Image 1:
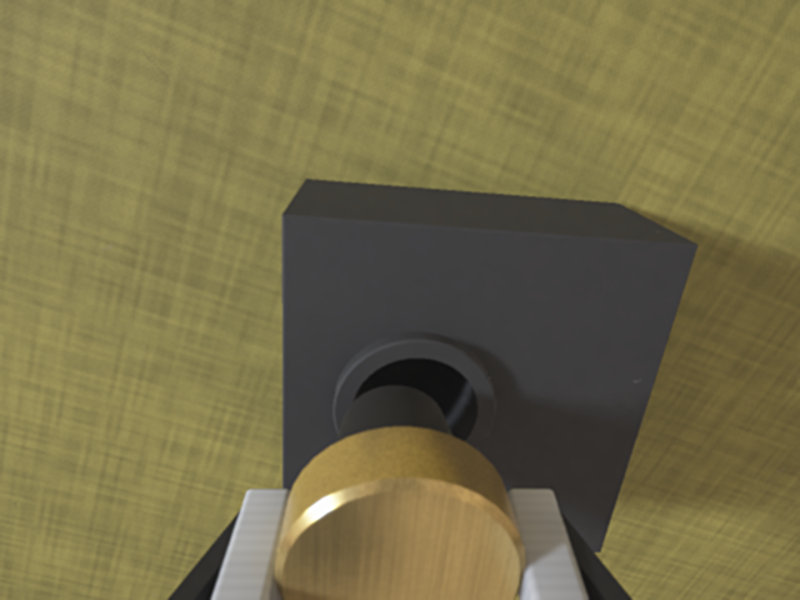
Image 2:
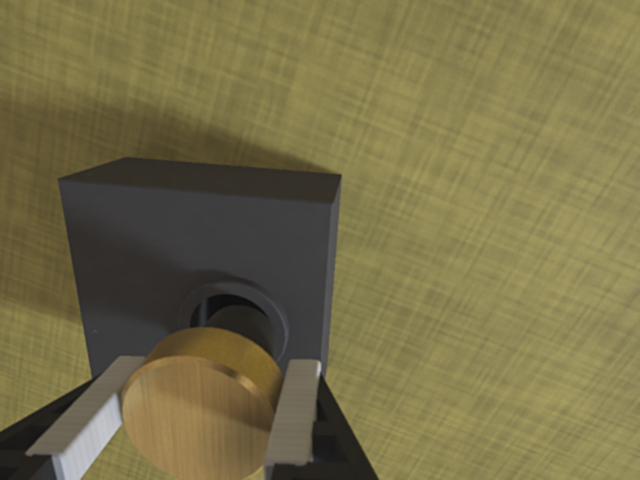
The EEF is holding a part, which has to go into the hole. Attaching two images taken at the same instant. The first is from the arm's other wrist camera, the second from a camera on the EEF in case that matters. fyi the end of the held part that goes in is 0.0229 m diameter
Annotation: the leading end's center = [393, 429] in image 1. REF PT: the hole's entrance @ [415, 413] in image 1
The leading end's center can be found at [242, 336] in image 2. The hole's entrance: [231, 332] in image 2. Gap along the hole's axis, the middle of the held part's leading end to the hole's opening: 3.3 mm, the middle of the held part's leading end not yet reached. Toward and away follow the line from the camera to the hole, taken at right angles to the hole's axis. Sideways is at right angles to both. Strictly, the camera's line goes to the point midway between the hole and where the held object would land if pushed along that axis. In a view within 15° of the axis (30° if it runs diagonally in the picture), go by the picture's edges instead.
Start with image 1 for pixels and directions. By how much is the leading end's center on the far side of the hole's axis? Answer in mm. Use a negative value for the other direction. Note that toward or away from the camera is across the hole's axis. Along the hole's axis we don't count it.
1
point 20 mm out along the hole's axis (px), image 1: [424, 491]
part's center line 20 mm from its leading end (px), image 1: [398, 514]
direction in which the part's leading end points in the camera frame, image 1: [-0.04, -0.39, 0.92]
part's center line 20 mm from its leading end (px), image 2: [216, 388]
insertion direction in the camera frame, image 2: [0.11, -0.35, 0.93]
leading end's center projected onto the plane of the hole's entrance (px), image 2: [245, 329]
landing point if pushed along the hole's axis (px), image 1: [393, 418]
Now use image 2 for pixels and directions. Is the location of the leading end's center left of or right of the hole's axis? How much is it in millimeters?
3 mm right
